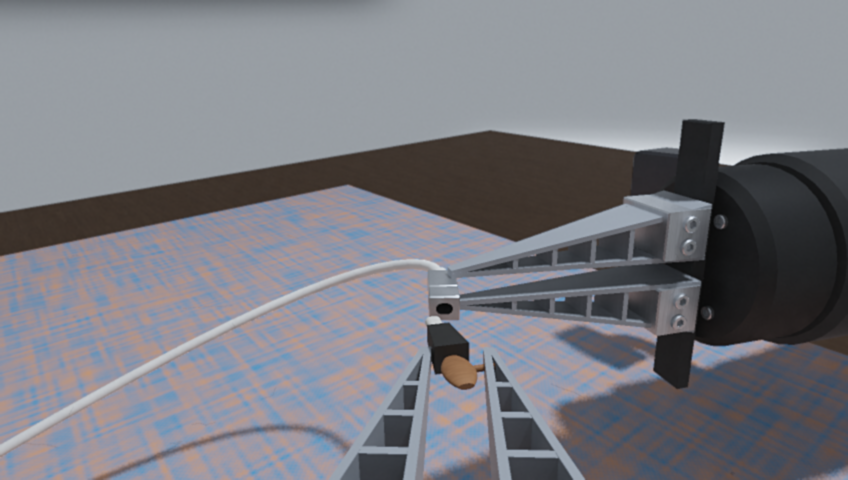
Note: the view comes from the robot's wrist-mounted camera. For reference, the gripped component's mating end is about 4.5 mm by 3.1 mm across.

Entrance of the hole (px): (444, 308)
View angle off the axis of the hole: 24°
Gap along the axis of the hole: 8 mm
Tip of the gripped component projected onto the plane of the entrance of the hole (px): (431, 309)

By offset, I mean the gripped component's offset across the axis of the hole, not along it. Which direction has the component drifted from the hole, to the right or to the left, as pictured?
It has drifted to the left.

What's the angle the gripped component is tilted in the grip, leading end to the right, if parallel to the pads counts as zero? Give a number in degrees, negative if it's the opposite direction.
-16

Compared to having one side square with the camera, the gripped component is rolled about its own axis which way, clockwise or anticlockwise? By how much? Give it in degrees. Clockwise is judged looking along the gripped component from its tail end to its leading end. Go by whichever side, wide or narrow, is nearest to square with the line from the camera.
24° clockwise

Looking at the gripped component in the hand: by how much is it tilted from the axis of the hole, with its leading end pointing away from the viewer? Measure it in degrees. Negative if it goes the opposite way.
-2

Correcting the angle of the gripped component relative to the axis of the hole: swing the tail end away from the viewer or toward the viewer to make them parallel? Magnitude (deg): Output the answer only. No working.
2° toward
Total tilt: 12°
